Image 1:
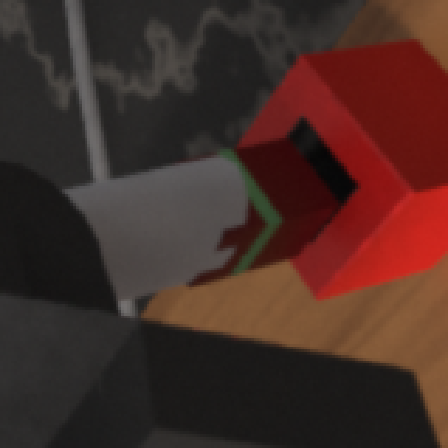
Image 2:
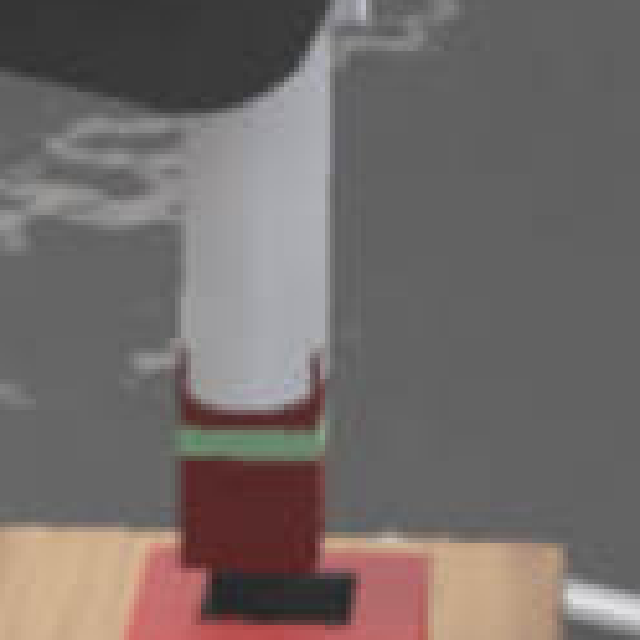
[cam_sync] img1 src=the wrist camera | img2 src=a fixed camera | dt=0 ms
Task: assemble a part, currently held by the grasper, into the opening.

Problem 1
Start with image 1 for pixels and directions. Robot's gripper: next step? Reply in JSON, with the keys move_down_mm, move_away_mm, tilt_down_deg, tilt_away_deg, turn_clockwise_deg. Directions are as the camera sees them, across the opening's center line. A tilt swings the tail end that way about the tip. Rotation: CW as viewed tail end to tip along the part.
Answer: {"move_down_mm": -1.7, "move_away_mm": 0.9, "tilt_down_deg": -1, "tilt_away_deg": -3, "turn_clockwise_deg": 0}
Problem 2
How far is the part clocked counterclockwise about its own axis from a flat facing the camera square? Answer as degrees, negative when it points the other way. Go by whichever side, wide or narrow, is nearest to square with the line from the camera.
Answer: 28
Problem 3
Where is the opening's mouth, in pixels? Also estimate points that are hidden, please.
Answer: x=306, y=179
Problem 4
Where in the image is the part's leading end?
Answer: x=295, y=196
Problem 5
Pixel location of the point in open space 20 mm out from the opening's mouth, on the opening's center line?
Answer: x=176, y=206
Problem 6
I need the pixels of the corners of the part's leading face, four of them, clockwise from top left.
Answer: x=289, y=139, x=339, y=204, x=300, y=253, x=254, y=189
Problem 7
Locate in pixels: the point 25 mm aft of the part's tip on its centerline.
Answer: x=120, y=241
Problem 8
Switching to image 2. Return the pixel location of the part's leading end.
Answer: x=252, y=551
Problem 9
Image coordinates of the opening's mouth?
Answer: x=278, y=596
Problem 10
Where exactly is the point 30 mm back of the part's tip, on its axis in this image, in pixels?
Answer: x=256, y=155
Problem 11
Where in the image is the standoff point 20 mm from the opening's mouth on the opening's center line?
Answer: x=280, y=340
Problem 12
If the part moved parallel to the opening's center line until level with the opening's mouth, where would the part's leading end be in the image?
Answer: x=252, y=595
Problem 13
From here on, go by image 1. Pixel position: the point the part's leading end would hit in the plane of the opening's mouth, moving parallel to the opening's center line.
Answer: x=316, y=192
